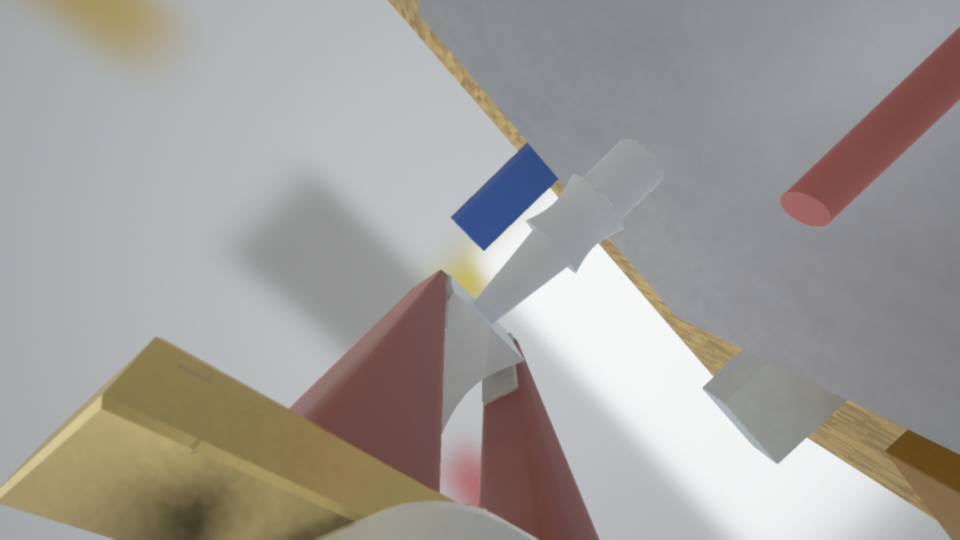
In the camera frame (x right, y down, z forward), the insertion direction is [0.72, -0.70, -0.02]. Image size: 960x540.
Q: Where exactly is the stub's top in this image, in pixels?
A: (804, 209)
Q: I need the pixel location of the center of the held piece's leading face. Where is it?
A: (641, 160)
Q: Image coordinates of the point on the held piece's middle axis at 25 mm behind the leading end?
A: (560, 238)
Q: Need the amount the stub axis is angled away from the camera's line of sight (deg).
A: 59
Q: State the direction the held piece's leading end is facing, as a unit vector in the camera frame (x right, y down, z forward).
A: [0.72, -0.70, -0.02]
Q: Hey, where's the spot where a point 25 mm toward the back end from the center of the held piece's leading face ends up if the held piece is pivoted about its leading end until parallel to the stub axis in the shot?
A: (560, 238)
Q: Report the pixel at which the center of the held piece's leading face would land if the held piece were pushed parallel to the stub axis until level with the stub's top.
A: (658, 143)
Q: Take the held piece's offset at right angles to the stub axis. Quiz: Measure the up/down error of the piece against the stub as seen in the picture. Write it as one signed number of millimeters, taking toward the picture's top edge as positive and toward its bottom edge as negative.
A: +27.9 mm
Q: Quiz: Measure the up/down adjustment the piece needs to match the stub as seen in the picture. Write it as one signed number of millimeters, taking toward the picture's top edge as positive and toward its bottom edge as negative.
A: -27.9 mm
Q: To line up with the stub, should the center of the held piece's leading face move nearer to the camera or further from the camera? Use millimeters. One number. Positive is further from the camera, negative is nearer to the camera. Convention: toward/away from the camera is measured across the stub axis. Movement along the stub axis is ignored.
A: -13.4
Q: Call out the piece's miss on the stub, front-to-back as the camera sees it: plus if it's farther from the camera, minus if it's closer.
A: +13.4 mm
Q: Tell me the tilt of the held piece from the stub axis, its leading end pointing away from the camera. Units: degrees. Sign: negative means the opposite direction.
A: 0
